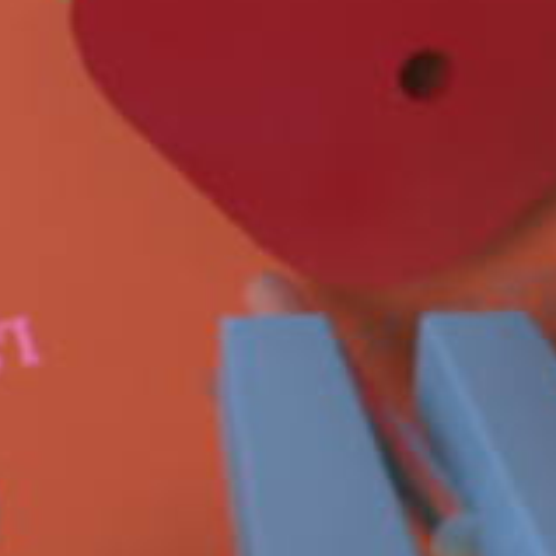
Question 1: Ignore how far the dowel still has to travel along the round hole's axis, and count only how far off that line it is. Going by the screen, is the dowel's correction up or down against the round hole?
The correction is up on the screen.
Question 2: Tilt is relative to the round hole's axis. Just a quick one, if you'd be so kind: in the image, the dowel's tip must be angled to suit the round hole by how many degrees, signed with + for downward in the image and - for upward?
+4°
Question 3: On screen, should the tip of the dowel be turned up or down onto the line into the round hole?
down
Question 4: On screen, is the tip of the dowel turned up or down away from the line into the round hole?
up
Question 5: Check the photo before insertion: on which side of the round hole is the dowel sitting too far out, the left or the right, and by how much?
The left, 12.5 mm
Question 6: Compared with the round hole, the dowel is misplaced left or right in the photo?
Left
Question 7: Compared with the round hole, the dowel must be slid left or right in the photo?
Right
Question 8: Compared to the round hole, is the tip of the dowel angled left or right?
Left.
